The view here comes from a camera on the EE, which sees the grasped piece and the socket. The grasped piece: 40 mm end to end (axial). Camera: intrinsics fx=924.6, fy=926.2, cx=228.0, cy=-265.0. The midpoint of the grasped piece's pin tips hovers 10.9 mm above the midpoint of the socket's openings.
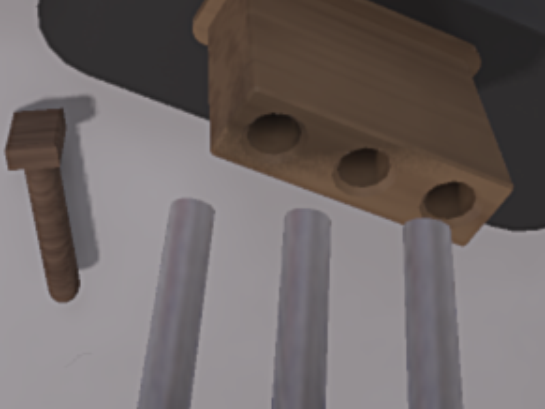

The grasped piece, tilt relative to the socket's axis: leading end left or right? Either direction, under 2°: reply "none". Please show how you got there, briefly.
Leading end at (307, 219)
10 mm back along its center line: (302, 327)
If it were straight, that would be at (319, 312)
The difference has a component of 20.4 px left
At about 10.69 px/mm, that's 20.4 / 10.69 = 1.9 mm
Its back end leans asin(1.9 / 10) = 11° that way, so its leading end points right
=> Right
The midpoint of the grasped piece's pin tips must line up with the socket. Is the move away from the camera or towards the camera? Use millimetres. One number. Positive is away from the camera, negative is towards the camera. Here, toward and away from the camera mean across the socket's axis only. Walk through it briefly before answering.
Leading end at (307, 219), socket at (365, 172)
Gap along the axis ≈ 10.9 mm
Pushed straight in, it lands at (296, 136)
Its miss has a component of 46.5 px towards the camera
Scale that way ≈ 6.52 px/mm
Offset = 46.5 / 6.52 = 7.1 mm
=> 7.1
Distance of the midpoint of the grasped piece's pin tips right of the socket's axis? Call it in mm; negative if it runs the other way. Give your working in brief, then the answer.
Leading end at (307, 219), socket at (365, 172)
Gap along the axis ≈ 10.9 mm
Pushed straight in, it lands at (296, 136)
Its miss has a component of 61.0 px left
Scale that way ≈ 8.71 px/mm
Offset = 61.0 / 8.71 = 7.0 mm
=> -7.0
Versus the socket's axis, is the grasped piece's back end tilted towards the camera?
No
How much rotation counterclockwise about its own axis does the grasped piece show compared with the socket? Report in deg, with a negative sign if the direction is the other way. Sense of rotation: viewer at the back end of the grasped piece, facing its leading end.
31
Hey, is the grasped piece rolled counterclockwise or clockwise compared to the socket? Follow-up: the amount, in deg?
Counterclockwise, 31°
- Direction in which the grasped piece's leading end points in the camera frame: [0.12, -0.62, 0.78]
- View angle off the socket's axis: 48°
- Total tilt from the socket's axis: 18°
